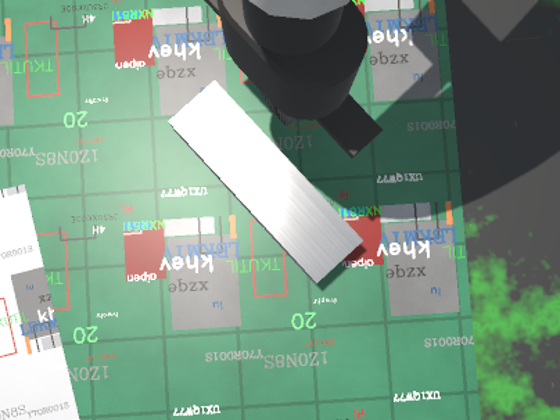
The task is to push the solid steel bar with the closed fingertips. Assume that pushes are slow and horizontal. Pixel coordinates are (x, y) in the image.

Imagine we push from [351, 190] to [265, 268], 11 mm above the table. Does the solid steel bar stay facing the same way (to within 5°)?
No
